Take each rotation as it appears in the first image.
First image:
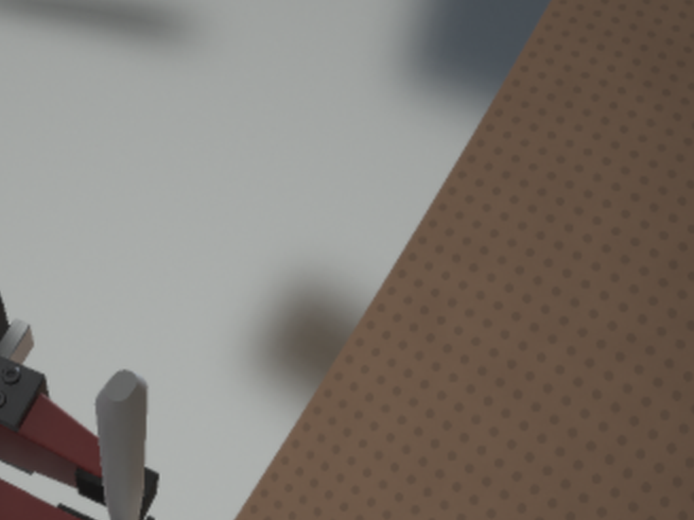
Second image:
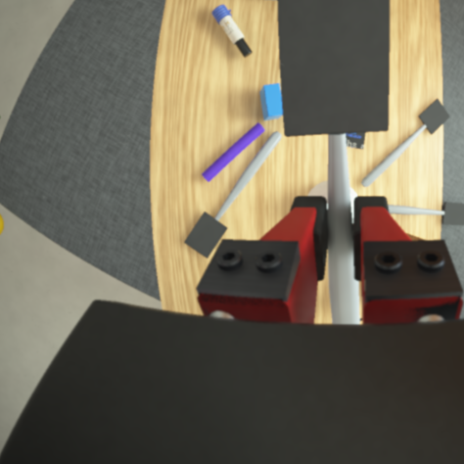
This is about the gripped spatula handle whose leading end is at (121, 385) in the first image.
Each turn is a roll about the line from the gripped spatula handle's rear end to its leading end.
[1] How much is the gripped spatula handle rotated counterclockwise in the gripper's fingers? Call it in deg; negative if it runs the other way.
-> -7
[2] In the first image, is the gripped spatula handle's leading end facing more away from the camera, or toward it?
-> toward
